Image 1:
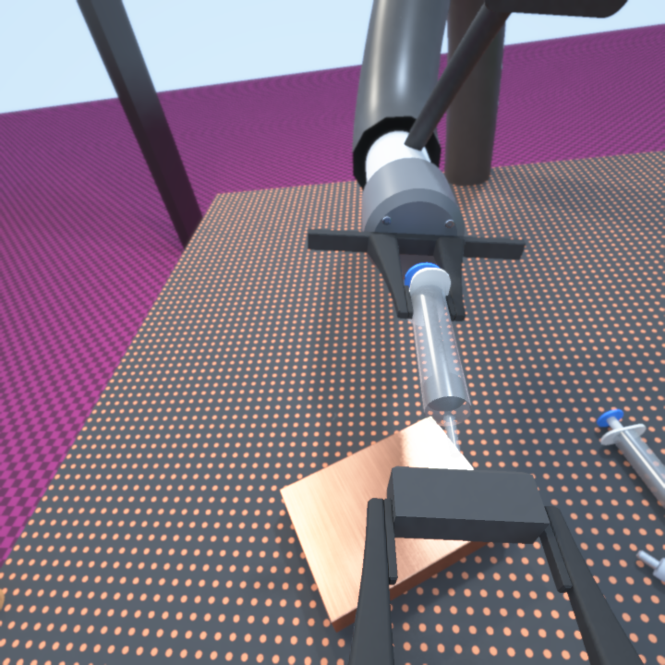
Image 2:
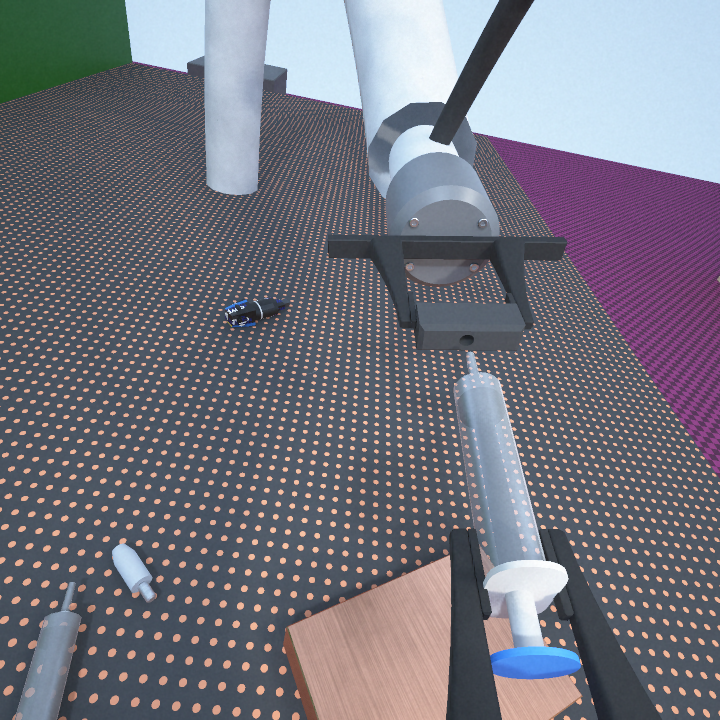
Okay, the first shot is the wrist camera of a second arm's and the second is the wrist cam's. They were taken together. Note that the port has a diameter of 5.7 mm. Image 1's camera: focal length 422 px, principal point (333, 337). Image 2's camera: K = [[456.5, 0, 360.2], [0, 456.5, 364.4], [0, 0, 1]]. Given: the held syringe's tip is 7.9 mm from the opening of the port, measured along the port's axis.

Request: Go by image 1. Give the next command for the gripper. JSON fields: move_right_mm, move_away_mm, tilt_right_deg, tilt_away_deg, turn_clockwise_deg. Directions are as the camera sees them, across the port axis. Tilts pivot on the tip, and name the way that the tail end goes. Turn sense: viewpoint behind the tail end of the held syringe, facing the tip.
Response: {"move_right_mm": 0.1, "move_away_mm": -0.5, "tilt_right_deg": -2, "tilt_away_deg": -1, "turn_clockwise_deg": 0}
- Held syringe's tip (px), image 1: (455, 455)
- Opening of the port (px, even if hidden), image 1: (460, 477)
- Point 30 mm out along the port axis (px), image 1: (444, 400)
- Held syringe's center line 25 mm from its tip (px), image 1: (444, 395)
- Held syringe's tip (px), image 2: (469, 354)
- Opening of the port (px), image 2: (466, 340)
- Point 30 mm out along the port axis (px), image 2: (481, 396)
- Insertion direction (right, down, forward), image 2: [0.00, -0.68, 0.74]
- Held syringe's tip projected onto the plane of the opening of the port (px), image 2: (466, 341)
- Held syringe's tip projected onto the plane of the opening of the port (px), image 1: (460, 478)
